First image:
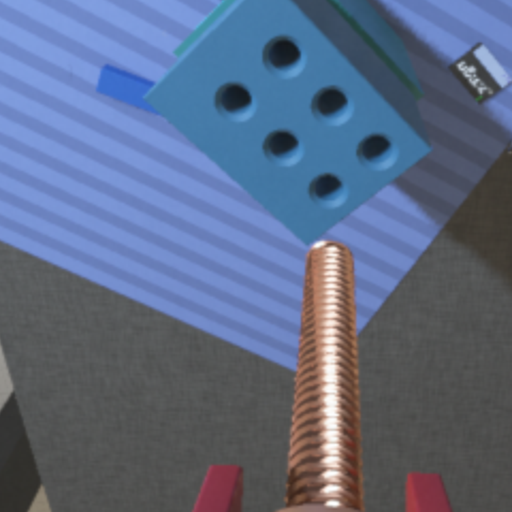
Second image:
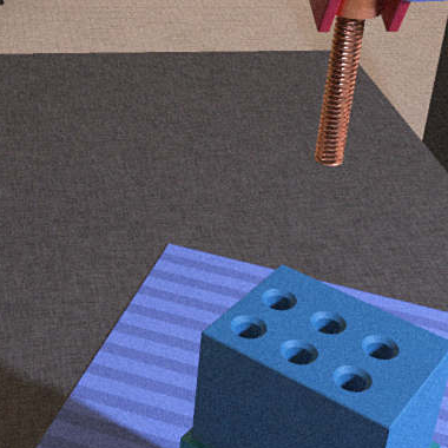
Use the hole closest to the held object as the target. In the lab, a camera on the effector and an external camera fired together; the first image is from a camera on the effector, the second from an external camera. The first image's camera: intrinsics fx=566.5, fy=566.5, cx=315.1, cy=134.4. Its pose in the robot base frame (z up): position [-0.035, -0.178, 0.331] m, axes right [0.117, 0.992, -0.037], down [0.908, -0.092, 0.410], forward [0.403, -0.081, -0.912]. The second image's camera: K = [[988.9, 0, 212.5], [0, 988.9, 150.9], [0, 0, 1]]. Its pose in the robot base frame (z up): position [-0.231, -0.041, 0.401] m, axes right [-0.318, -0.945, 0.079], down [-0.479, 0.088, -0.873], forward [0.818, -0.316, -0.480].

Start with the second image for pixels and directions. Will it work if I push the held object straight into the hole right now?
Yes. It's lined up and straight, so slide it straight in.
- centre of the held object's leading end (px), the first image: [330, 259]
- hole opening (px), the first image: [332, 106]
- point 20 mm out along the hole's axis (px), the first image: [331, 129]
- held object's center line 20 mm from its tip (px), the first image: [328, 330]
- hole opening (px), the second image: [299, 352]
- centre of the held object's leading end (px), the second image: [328, 160]
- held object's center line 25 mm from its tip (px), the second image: [338, 95]
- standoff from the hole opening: 86 mm
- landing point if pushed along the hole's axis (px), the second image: [298, 352]
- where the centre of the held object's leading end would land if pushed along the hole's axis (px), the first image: [333, 105]
